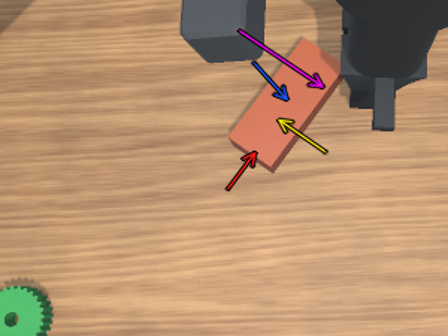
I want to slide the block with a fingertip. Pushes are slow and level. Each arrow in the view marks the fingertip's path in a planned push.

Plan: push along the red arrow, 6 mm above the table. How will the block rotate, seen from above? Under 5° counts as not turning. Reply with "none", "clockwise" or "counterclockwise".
none

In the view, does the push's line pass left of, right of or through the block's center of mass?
Through it

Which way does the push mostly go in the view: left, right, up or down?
up

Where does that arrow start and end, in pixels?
From [227, 189] to [254, 153]
